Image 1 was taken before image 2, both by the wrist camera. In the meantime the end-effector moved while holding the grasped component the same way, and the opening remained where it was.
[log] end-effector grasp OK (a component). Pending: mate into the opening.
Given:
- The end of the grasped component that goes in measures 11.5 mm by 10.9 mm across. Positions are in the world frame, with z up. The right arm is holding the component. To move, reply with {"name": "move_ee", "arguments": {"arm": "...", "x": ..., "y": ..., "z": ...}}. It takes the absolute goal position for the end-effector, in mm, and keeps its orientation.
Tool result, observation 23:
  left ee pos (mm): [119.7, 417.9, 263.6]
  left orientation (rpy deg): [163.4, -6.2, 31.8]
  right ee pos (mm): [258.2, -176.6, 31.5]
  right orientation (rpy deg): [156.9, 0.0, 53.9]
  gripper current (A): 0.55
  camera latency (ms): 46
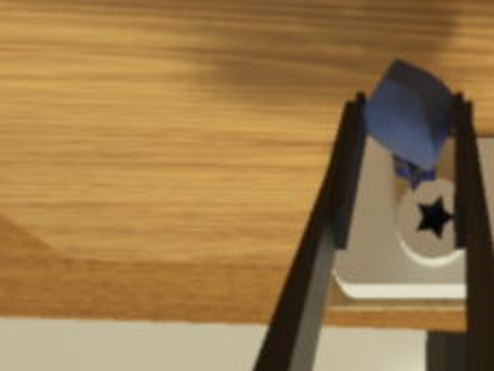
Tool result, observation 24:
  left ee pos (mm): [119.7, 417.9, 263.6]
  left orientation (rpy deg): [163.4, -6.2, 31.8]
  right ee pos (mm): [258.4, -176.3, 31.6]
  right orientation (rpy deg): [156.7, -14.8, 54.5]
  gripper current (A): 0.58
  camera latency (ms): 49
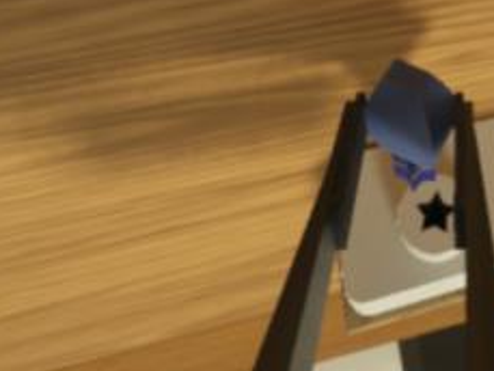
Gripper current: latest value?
0.58 A
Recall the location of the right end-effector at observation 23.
[258.2, -176.6, 31.5]
